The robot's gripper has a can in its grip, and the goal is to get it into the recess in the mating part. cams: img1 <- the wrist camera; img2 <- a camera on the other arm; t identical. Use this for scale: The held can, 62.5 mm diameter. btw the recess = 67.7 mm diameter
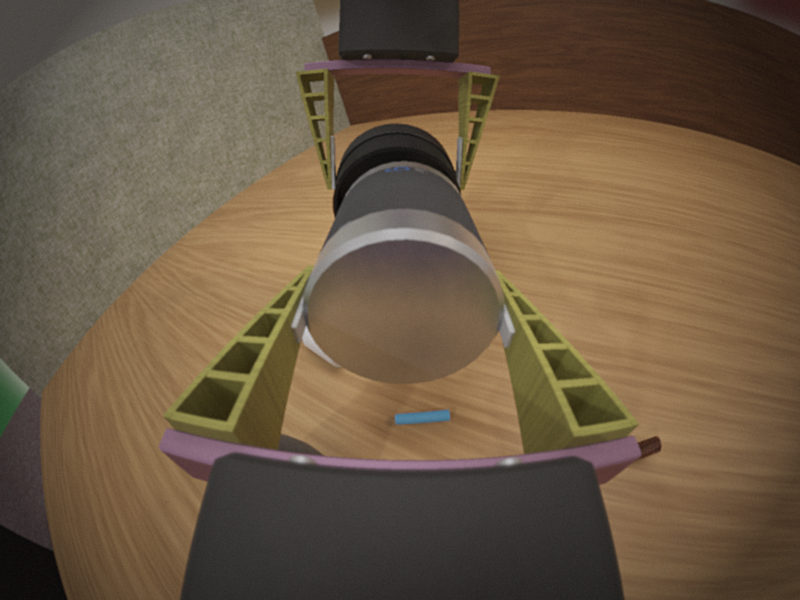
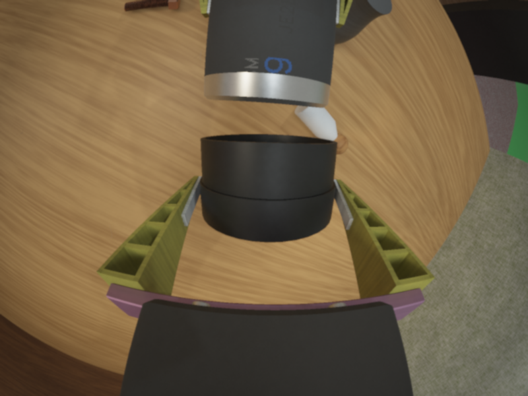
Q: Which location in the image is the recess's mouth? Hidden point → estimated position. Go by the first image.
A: x=397, y=207
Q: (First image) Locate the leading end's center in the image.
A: x=403, y=221
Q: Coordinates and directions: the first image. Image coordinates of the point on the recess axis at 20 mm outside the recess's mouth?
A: x=398, y=227
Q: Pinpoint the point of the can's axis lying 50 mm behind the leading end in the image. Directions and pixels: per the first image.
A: x=403, y=278
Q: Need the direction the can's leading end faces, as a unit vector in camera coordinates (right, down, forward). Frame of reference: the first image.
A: [0.01, -0.62, 0.78]
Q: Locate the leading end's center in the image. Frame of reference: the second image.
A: x=265, y=100
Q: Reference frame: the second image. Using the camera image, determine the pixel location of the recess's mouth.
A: x=269, y=137
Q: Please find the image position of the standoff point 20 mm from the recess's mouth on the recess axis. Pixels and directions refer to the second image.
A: x=270, y=100
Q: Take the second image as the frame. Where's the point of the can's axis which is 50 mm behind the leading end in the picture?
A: x=273, y=10
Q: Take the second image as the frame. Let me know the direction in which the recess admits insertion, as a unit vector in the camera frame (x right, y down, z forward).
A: [-0.02, 0.94, 0.34]
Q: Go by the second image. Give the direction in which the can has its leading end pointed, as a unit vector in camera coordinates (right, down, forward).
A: [-0.07, 0.88, 0.47]
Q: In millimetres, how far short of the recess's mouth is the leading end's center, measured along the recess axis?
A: 19.4 mm
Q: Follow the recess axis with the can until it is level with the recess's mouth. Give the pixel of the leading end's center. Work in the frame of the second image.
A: x=264, y=137
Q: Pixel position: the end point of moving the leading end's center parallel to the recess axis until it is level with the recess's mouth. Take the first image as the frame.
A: x=401, y=202
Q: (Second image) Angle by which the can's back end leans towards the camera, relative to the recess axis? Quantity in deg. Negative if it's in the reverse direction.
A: 8
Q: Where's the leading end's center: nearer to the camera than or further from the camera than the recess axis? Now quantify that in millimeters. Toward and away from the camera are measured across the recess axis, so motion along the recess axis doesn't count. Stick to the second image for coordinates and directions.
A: nearer, 3.3 mm
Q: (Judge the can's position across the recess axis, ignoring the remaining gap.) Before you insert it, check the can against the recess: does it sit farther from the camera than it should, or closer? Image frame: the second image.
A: Closer
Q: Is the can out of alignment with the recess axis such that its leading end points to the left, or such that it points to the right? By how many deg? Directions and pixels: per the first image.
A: right, 2°
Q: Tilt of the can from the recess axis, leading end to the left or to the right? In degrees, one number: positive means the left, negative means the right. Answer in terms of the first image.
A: -2
